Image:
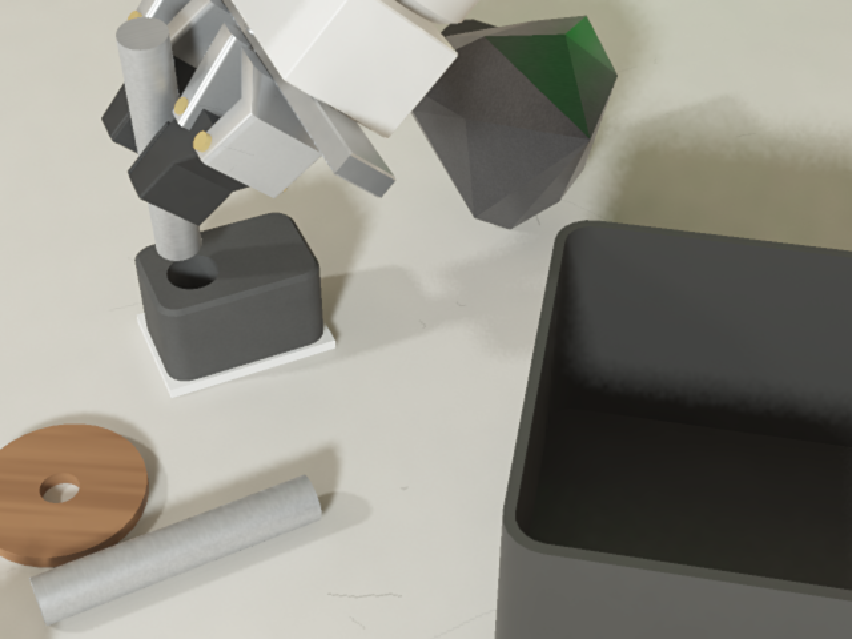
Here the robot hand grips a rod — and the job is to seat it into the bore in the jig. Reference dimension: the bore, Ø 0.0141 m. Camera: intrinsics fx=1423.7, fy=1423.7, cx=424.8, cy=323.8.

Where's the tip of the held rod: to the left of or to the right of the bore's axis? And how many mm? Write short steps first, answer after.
Lower end at (179, 244), bore at (192, 272)
Gap along the axis ≈ 9.5 mm
Pushed straight in, it lands at (183, 270)
Its miss has a component of 9.6 px to the left
Scale that way ≈ 3.73 px/mm
Offset = 9.6 / 3.73 = 2.6 mm
Answer: Left, 2.6 mm
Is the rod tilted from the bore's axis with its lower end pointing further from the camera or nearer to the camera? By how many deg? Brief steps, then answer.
Lower end at (179, 244)
50 mm back along its center line: (154, 100)
If it were straight, that would be at (155, 86)
The difference has a component of 13.2 px nearer to the camera
At about 2.33 px/mm, that's 13.2 / 2.33 = 5.7 mm
Its upper end leans asin(5.7 / 50) = 7° that way, so its lower end points further from the camera
Answer: Further, 7°
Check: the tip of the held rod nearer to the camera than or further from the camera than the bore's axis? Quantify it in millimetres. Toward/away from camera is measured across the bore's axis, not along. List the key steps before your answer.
Lower end at (179, 244), bore at (192, 272)
Gap along the axis ≈ 9.5 mm
Pushed straight in, it lands at (183, 270)
Its miss has a component of 2.7 px further from the camera
Scale that way ≈ 2.41 px/mm
Offset = 2.7 / 2.41 = 1.1 mm
Answer: Further, 1.1 mm
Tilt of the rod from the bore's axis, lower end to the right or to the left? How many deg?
Right, 1°
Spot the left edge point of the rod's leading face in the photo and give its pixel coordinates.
(156, 247)
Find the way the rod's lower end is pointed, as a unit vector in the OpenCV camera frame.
[-0.01, 0.64, 0.77]
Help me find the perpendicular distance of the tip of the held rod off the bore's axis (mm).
2.8 mm
